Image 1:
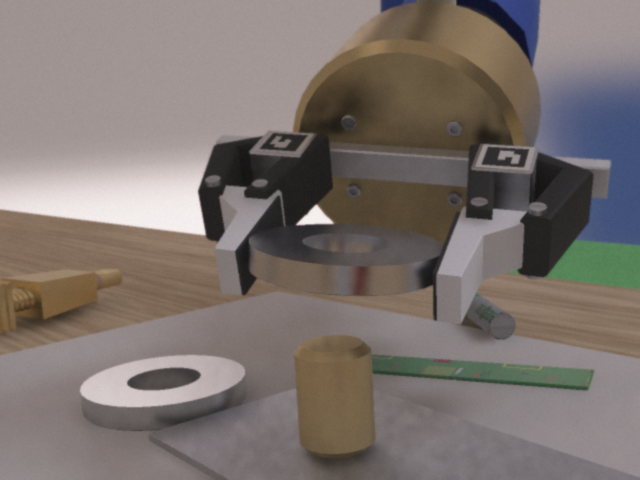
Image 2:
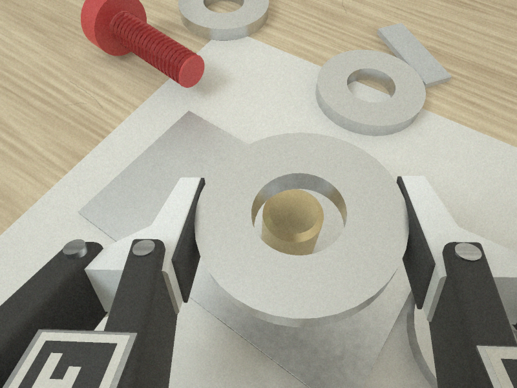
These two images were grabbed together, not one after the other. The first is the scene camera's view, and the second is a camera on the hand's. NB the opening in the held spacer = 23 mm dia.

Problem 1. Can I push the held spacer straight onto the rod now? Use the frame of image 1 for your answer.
No. Tilt the held spacer's top 5° left and 4° farther from the camera, pivoting on its leading end. Shift the held spacer 4 mm left and 12 mm closer to the camera. Then guide it straight on.
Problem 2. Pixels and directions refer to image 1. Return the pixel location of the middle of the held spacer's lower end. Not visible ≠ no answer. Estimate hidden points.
[345, 269]
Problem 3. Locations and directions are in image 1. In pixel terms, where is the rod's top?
[332, 343]
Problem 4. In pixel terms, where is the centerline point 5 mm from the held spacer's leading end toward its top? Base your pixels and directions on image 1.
[346, 250]
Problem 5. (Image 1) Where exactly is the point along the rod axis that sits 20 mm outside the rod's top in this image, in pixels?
[327, 264]
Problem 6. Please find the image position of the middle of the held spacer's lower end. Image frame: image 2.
[298, 225]
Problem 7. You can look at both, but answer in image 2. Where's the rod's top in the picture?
[293, 211]
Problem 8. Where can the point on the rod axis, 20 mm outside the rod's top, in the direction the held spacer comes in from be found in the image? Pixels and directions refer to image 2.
[300, 175]
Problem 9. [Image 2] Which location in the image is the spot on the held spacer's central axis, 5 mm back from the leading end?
[298, 216]
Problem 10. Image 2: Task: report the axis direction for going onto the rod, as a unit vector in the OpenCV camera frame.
[-0.01, 0.52, 0.86]
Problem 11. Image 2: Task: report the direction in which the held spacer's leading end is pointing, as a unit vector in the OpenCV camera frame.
[0.09, 0.55, 0.83]
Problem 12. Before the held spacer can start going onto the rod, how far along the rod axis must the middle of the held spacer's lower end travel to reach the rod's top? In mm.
16 mm
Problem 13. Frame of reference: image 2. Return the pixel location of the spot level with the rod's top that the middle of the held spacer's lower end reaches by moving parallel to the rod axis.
[292, 250]
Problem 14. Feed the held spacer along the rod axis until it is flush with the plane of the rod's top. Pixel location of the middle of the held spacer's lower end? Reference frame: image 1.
[348, 329]
